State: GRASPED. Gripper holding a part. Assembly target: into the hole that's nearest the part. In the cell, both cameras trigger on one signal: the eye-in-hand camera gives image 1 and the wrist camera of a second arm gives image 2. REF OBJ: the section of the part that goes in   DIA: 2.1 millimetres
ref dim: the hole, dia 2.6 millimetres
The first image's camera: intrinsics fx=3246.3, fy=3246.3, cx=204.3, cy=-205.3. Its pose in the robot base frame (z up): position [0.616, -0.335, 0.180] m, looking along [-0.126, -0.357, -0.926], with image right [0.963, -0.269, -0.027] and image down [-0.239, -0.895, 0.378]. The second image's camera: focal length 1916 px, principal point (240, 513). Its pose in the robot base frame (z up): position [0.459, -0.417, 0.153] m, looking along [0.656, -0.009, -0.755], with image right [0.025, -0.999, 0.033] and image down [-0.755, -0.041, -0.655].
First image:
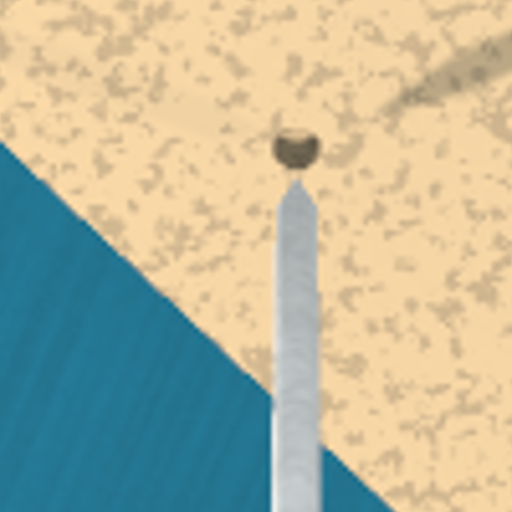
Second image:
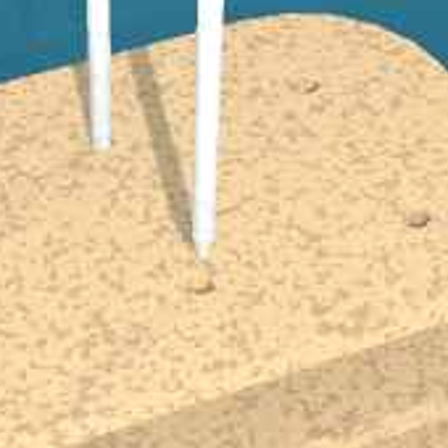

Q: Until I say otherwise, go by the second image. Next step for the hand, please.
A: It's lined up and straight, so guide it straight in.
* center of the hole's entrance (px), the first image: (296, 148)
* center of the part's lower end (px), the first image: (296, 182)
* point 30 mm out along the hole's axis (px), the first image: (296, 474)
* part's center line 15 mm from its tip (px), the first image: (296, 338)
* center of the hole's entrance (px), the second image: (200, 284)
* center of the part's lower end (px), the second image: (202, 258)
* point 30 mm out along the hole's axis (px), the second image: (206, 17)
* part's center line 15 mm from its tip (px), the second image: (206, 130)
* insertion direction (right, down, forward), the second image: [-0.03, 0.65, 0.75]
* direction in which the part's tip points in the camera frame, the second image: [-0.04, 0.65, 0.76]
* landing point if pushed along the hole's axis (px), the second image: (201, 285)
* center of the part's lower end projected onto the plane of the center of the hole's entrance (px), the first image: (296, 150)
